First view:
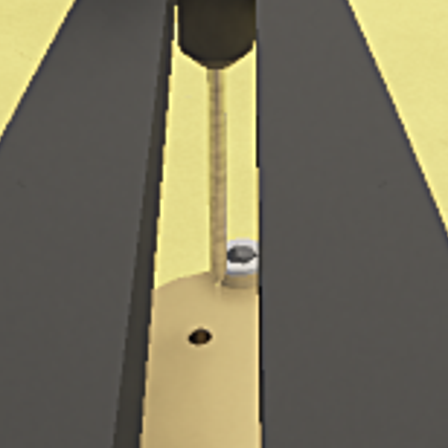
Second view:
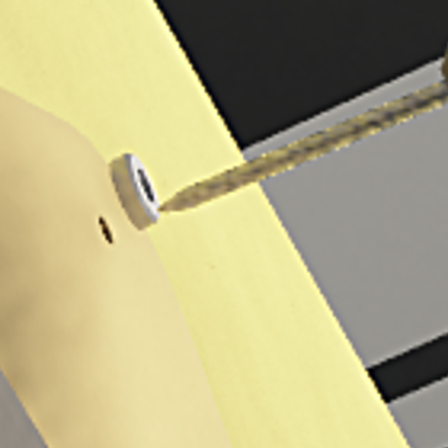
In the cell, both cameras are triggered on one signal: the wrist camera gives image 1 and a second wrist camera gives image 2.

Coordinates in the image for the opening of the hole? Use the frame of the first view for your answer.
[199, 336]
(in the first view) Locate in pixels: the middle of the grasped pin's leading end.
[218, 288]
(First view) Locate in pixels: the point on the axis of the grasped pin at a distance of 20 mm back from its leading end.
[217, 125]
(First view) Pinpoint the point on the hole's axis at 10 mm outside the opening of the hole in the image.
[194, 258]
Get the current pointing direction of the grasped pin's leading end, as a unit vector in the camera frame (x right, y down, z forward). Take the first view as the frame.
[0.00, 0.91, 0.41]
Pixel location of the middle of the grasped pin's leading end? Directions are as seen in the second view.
[156, 211]
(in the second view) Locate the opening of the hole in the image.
[106, 230]
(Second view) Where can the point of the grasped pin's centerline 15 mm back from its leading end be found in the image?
[315, 145]
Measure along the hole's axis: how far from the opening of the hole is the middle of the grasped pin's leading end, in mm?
3.8 mm
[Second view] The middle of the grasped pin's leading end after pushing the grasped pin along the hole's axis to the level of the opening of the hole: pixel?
[117, 229]
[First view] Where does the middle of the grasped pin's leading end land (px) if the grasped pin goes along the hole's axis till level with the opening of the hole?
[220, 318]
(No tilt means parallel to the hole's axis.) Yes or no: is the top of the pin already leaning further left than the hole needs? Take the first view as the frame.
no
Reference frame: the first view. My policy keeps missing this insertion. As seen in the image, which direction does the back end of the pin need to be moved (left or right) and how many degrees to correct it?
Left, 2 degrees
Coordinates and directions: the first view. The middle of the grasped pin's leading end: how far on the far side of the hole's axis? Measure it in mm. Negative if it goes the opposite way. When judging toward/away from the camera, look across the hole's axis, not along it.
2.8
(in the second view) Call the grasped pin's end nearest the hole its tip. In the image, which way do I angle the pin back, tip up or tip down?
Tip down
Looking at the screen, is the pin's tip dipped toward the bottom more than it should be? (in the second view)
No
